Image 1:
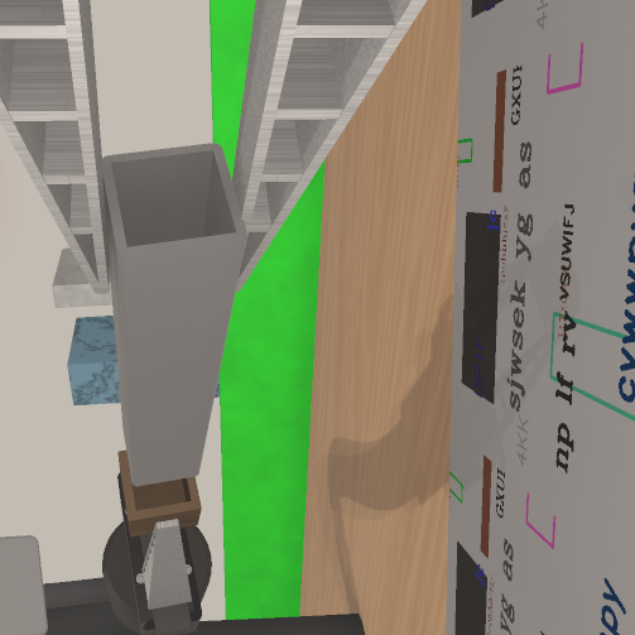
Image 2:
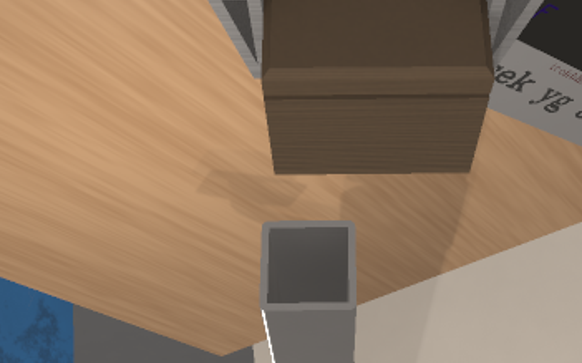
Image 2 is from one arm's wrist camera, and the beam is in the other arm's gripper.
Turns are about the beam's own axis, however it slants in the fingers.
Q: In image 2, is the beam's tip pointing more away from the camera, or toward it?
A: Toward
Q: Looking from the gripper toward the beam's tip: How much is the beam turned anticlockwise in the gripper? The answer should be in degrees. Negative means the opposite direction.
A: +9
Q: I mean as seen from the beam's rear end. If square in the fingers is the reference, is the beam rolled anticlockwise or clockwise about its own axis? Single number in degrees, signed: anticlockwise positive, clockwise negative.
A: +9
